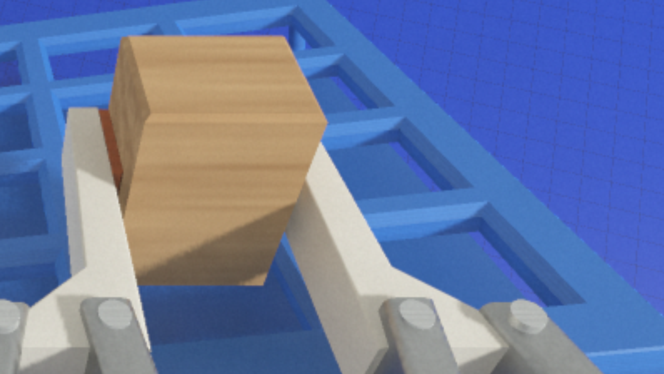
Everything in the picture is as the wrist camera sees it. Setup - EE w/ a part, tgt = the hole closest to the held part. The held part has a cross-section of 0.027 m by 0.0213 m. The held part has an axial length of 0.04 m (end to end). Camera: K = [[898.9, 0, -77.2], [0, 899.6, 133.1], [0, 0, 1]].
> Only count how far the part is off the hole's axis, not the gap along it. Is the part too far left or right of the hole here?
left
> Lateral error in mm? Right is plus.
-4.5 mm
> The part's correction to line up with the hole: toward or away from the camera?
Toward
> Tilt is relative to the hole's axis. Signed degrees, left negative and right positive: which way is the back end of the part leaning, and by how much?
+11°
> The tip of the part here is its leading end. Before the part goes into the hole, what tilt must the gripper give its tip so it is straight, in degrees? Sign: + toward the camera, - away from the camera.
+11°
